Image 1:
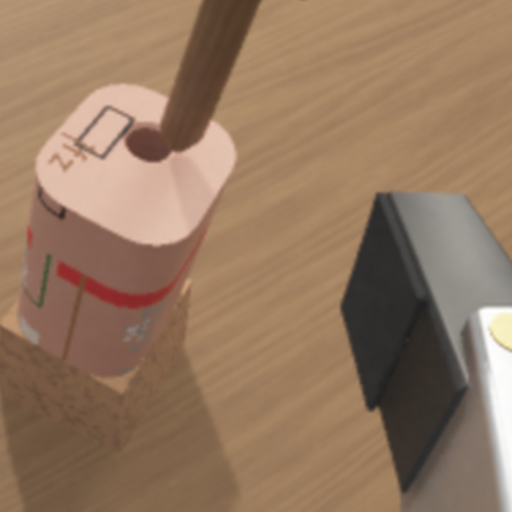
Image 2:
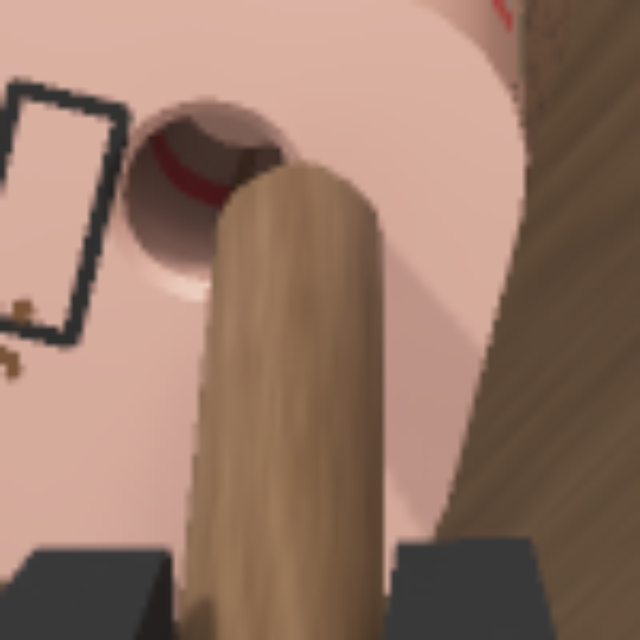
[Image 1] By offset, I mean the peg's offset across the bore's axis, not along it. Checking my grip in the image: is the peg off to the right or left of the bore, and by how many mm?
Right, 5 mm

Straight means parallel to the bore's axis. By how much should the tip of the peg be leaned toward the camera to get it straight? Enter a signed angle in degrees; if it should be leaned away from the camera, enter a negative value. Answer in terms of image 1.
10°
